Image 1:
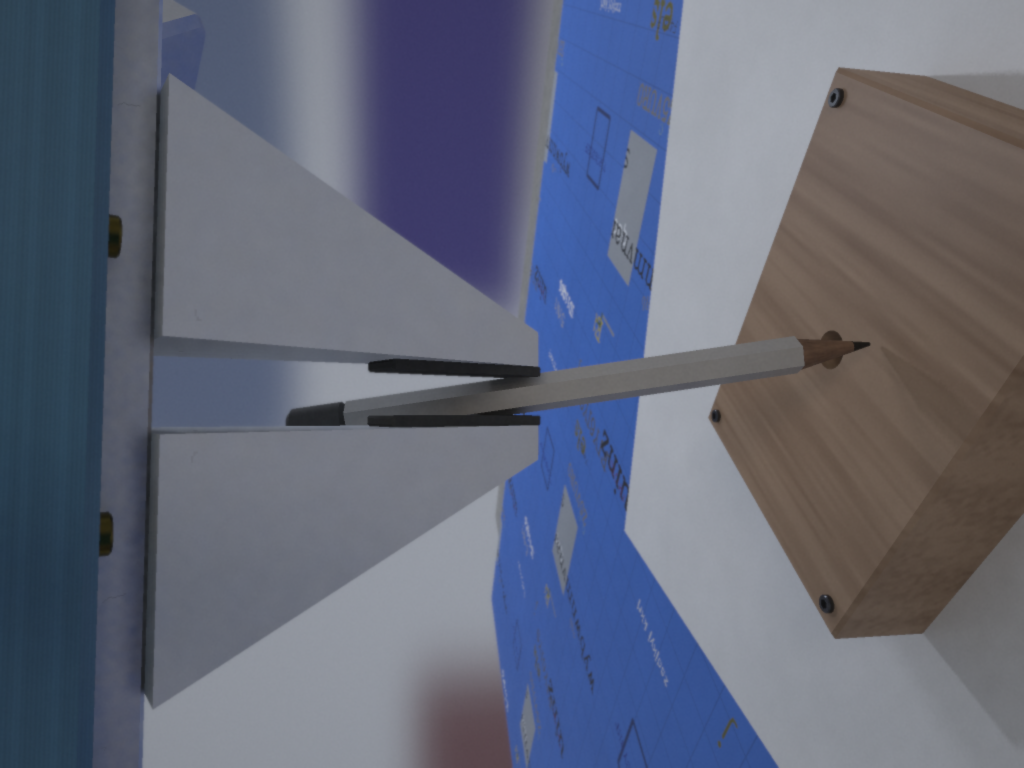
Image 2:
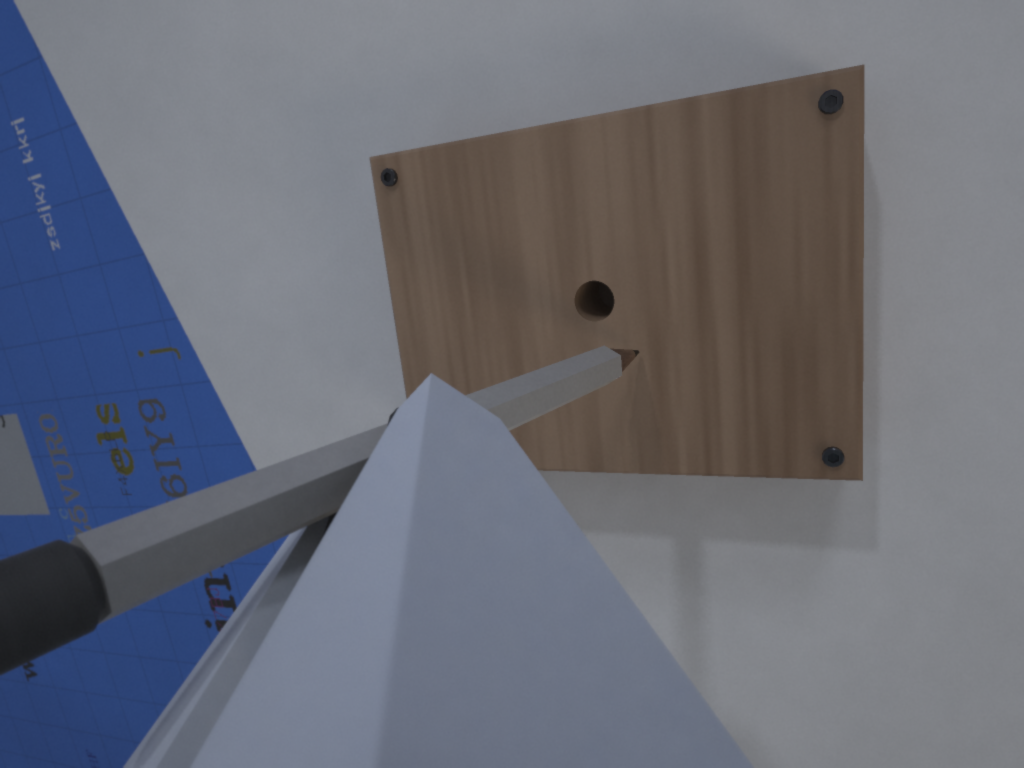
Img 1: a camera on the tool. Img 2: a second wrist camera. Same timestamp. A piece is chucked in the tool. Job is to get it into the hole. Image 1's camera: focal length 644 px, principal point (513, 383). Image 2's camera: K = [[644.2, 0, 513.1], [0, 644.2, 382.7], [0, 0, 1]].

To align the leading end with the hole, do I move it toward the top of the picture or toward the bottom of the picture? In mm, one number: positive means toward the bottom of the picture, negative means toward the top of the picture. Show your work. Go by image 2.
Leading end at (637, 351), hole at (594, 301)
Gap along the axis ≈ 1.6 mm
Pushed straight in, it lands at (639, 350)
Its miss has a component of 46.3 px toward the bottom of the picture
Scale that way ≈ 4.53 px/mm
Offset = 46.3 / 4.53 = 10.2 mm
Answer: -10.2
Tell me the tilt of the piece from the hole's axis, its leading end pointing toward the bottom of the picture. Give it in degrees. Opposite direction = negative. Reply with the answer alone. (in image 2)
0
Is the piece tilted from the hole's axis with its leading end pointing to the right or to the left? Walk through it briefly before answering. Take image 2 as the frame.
Leading end at (637, 351)
50 mm back along its center line: (504, 407)
If it were straight, that would be at (571, 419)
The difference has a component of 69.6 px to the left
At about 6.36 px/mm, that's 69.6 / 6.36 = 10.9 mm
Its tail end leans asin(10.9 / 50) = 13° that way, so its leading end points to the right
Answer: Right
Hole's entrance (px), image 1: (830, 349)
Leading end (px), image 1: (869, 344)
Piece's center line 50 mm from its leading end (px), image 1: (630, 378)
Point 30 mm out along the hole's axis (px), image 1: (708, 347)
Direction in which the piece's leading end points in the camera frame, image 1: [0.99, -0.14, 0.01]
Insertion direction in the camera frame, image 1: [0.99, 0.01, 0.16]
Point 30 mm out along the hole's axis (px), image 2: (551, 322)
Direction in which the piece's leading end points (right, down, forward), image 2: [0.56, -0.21, 0.80]
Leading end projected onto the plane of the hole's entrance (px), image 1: (876, 344)
